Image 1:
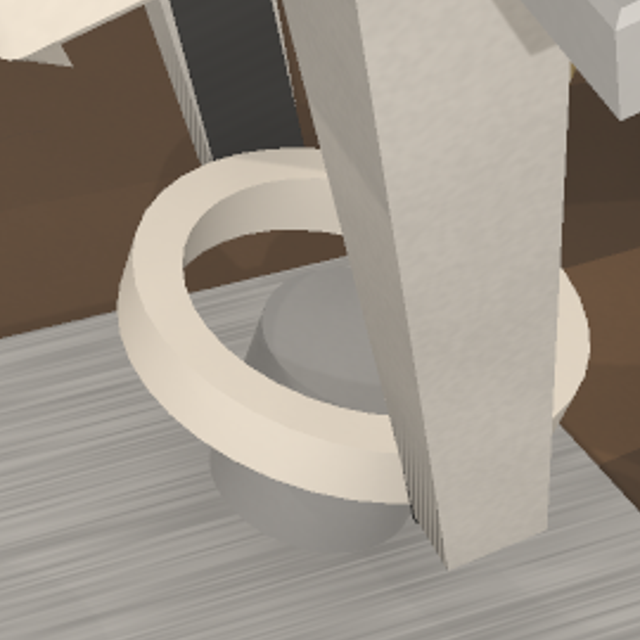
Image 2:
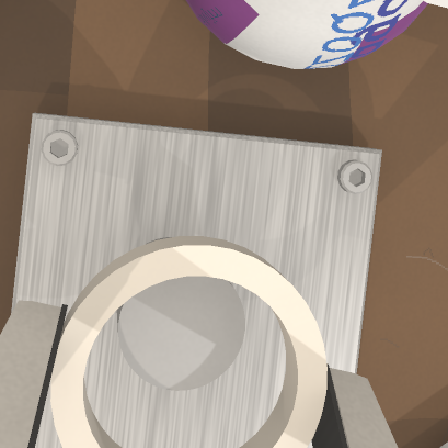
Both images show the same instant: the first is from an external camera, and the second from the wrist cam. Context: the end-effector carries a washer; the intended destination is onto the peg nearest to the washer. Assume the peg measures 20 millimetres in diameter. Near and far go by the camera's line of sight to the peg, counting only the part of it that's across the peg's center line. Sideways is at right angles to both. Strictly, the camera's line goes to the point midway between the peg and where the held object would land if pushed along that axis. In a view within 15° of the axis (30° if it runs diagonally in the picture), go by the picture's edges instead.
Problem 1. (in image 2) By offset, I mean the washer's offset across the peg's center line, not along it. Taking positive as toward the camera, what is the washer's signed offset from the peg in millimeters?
-5 mm

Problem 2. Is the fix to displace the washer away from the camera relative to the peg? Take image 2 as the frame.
No

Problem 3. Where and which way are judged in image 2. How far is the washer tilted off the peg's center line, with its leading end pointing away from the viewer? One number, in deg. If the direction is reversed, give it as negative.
0

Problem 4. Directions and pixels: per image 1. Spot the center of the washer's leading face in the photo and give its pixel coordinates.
(336, 342)

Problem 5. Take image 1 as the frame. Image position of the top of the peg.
(370, 339)

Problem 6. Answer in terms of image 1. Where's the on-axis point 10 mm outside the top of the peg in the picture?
(405, 257)

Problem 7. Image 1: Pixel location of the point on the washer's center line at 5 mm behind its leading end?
(353, 301)

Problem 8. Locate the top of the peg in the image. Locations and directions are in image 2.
(182, 327)

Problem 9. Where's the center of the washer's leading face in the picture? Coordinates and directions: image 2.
(187, 365)

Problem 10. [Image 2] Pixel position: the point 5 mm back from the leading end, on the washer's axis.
(191, 380)

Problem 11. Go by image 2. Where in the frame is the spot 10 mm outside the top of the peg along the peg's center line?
(191, 352)

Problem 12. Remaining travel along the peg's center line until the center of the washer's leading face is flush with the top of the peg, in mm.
2 mm

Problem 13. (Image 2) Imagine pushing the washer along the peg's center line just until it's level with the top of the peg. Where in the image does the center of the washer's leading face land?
(185, 360)

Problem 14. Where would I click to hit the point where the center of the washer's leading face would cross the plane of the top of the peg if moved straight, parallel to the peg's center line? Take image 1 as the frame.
(329, 359)

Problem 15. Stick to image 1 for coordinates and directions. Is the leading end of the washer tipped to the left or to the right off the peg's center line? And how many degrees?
0°
